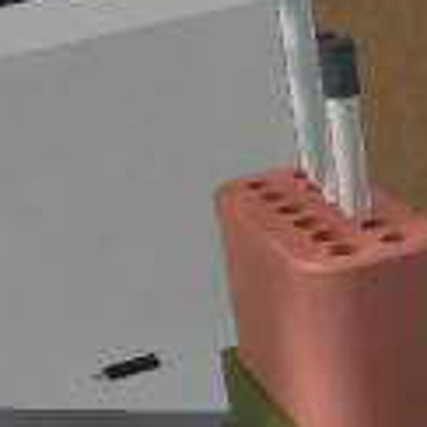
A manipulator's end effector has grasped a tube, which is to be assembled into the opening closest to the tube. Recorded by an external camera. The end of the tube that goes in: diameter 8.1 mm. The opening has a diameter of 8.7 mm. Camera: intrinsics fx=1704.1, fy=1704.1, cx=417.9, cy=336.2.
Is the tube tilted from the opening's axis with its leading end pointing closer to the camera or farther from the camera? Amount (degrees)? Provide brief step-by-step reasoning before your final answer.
If it were straight, the tube would be seen about 73° from end-on
It's seen about 71° from end-on
Its top leans 73 - 71 = 2° closer to the camera, so its leading end points farther from the camera
Final answer: 2° farther
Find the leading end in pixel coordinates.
(320, 187)
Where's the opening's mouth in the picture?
(326, 235)
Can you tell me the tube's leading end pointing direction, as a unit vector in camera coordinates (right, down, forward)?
[0.11, 0.90, 0.42]
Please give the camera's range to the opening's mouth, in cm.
45.8 cm
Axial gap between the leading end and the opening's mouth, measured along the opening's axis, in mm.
13.9 mm
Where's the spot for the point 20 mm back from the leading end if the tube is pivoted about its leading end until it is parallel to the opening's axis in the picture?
(309, 114)
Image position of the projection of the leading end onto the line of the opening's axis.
(319, 186)
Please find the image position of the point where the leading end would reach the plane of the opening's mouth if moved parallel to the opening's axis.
(327, 236)
